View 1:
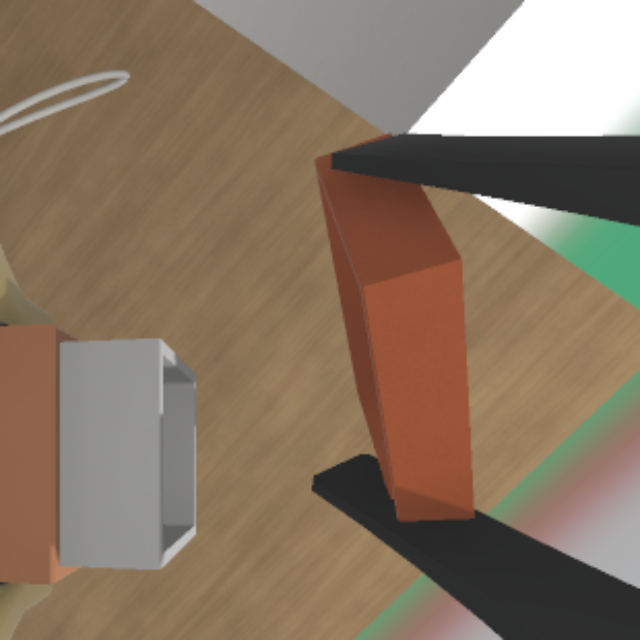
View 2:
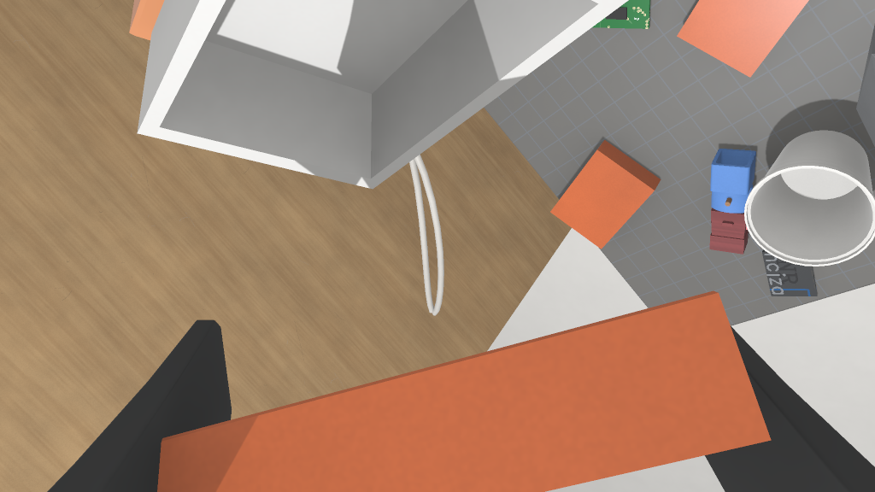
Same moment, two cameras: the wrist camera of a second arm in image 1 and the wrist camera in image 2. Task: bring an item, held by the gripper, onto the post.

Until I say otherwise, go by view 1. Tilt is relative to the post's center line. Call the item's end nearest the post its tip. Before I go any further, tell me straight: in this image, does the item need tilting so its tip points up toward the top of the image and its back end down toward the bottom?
Yes

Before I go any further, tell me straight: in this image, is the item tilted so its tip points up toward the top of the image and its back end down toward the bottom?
No

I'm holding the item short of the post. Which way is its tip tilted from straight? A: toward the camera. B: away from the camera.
B

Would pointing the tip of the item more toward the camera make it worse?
No

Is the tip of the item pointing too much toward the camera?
No

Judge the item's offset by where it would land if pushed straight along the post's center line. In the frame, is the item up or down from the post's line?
It's up from the line in the frame.

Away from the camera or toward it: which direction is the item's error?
Away from the camera.

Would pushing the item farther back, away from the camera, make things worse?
Yes

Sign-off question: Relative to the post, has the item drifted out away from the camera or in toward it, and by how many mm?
Out away from the camera, 10.4 mm
